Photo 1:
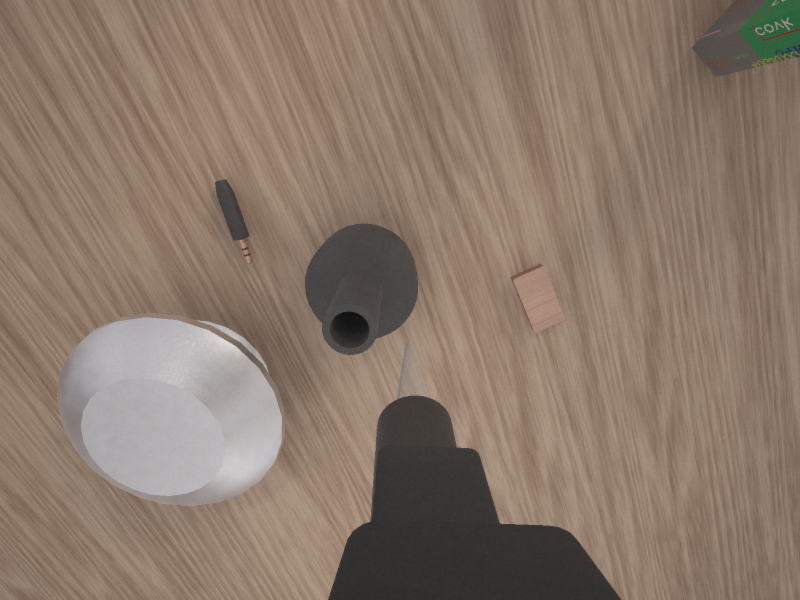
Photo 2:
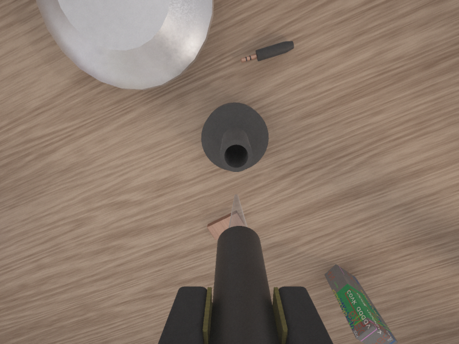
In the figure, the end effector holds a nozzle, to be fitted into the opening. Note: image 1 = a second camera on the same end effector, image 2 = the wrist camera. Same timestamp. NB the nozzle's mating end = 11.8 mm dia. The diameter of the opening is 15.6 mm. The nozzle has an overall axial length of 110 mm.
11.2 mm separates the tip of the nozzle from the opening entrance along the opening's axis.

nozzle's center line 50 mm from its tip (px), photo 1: [414, 429]
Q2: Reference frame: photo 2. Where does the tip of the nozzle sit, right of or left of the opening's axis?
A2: left
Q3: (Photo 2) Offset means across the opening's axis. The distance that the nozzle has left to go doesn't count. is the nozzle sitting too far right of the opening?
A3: no
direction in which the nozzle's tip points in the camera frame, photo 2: [0.00, -0.35, 0.94]
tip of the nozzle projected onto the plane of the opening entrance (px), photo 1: [408, 332]
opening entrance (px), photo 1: [349, 330]
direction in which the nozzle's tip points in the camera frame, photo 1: [-0.01, -0.34, 0.94]
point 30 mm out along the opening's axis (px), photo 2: [237, 171]
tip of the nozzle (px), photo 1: [408, 344]
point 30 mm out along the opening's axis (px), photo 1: [339, 366]
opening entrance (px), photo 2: [236, 156]
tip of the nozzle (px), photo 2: [236, 195]
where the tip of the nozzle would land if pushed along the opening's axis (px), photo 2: [236, 188]
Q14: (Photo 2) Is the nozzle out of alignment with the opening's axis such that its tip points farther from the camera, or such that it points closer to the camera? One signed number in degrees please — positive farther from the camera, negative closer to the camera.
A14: -1
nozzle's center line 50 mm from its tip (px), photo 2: [238, 245]
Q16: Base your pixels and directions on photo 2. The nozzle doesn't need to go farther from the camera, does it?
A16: No, it doesn't.
